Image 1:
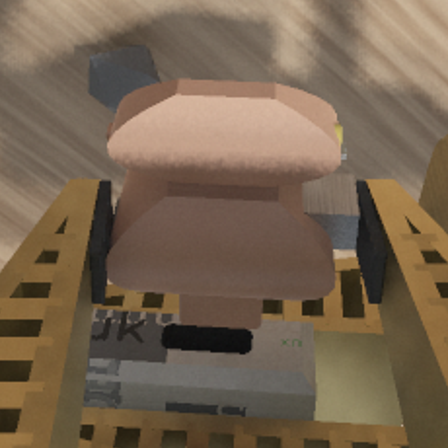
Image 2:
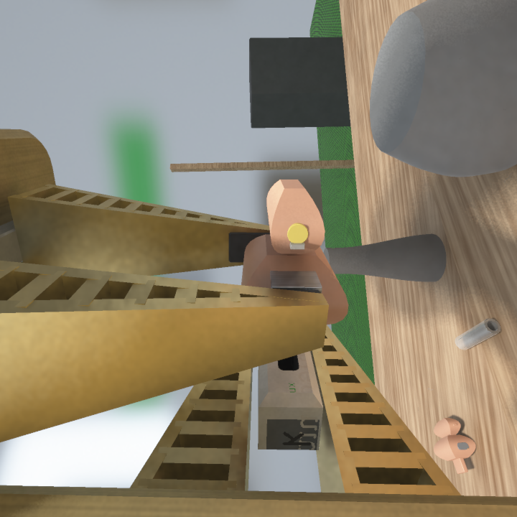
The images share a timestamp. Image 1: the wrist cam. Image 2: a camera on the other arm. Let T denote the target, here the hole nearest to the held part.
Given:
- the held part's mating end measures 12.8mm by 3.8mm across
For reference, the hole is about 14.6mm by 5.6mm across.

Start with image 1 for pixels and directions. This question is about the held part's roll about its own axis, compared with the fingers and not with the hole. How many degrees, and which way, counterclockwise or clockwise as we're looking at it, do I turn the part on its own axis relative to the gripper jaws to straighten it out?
5 degrees counterclockwise
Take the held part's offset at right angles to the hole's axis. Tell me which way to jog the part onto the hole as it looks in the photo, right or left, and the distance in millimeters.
Left, 2.1 millimeters
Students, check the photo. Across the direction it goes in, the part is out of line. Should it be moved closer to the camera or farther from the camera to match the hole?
Farther
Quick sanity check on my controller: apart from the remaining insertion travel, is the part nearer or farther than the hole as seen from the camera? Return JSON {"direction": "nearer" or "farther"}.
{"direction": "nearer"}
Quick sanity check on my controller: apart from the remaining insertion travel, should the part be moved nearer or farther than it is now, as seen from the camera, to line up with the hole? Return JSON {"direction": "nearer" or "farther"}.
{"direction": "farther"}
